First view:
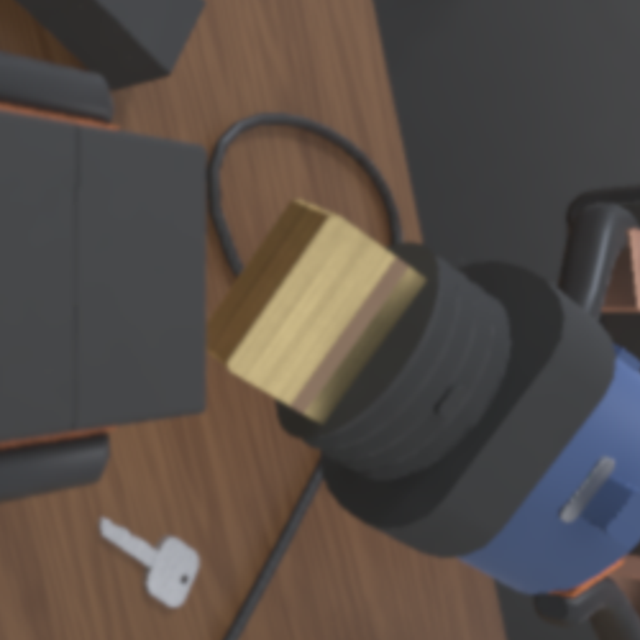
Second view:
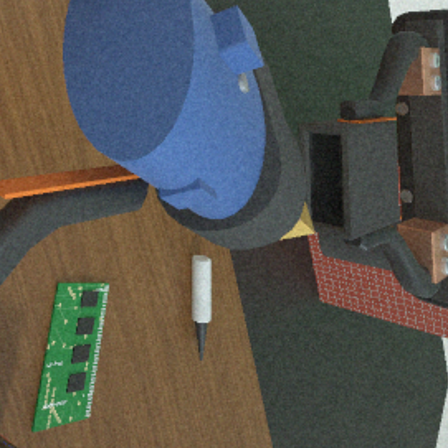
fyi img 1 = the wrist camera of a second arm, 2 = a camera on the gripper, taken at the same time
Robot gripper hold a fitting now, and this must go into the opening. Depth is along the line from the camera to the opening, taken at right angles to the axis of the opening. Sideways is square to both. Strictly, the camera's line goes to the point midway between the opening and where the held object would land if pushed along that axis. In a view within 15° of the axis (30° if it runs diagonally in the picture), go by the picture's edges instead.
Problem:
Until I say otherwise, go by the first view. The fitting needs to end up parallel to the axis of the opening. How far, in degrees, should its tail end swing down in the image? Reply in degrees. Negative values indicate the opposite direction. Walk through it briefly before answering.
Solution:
Tip at (259, 279)
50 mm back along its center line: (471, 417)
If it were straight, that would be at (423, 282)
The difference has a component of 128.1 px down in the image
At about 5.98 px/mm, that's 128.1 / 5.98 = 21.4 mm
Its tail end leans asin(21.4 / 50) = 25° that way, so its tip points up in the image
Final answer: -25
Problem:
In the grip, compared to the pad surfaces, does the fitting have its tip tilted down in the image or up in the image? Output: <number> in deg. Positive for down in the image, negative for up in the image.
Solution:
-26
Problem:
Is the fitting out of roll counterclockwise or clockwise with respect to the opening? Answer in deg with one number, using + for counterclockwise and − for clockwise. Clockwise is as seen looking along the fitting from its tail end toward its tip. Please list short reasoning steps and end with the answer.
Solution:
Across its tip, its midline runs from (210, 350) to (310, 207)
Matched to the opening, that would run from (234, 359) to (283, 204)
So it's rolled about 25° counterclockwise
Final answer: 25
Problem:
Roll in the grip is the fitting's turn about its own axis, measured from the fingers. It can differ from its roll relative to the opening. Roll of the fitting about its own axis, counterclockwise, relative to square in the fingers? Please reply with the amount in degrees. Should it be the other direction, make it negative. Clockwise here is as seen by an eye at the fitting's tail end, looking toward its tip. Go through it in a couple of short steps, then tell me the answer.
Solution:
Across its tip, its midline runs from (210, 350) to (310, 207)
Square in the fingers, that would run from (236, 359) to (282, 204)
So it's rolled about 26° counterclockwise
Final answer: 26
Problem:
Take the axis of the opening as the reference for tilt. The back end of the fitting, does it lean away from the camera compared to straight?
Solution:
No
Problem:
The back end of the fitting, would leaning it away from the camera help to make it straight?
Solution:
Yes
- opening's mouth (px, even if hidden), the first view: (158, 277)
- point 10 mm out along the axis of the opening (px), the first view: (208, 278)
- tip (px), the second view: (284, 187)
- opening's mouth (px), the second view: (323, 179)
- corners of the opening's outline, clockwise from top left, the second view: (307, 132), (338, 135), (341, 228), (310, 220)
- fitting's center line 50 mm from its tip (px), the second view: (207, 113)
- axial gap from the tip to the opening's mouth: 21.5 mm
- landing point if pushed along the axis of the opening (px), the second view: (324, 178)
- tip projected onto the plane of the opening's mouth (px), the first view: (158, 278)
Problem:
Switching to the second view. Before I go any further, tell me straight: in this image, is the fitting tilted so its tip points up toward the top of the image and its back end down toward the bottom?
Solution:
No
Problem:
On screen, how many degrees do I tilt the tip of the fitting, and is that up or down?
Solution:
19°, up
